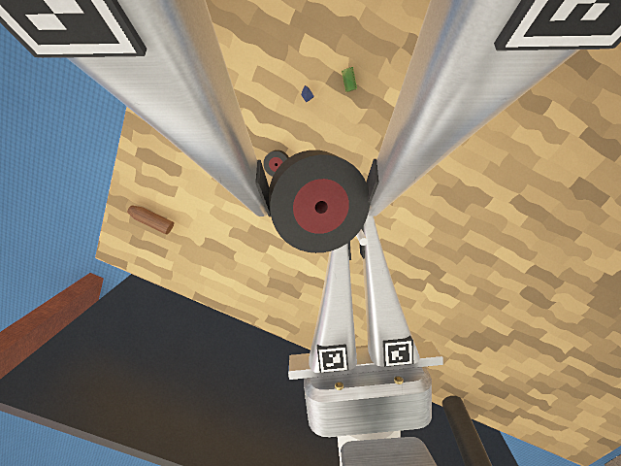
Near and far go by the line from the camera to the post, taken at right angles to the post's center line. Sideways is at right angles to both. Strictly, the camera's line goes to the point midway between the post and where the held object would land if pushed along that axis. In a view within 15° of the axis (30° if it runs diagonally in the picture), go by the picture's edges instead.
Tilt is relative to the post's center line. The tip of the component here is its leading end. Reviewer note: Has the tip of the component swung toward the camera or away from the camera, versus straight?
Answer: The tip has swung 3.1° toward the camera.

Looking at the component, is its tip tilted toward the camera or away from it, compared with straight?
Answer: toward

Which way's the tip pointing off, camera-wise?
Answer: Toward the camera.

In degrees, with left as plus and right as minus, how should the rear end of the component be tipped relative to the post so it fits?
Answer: +7.6°

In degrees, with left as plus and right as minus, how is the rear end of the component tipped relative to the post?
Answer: -7.6°

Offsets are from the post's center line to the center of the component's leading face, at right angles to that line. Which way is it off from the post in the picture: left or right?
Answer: Left

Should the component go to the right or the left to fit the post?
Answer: It should go to the right.

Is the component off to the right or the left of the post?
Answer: It's off to the left.

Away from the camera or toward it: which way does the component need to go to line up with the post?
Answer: away

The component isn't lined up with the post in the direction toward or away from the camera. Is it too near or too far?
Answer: Too near
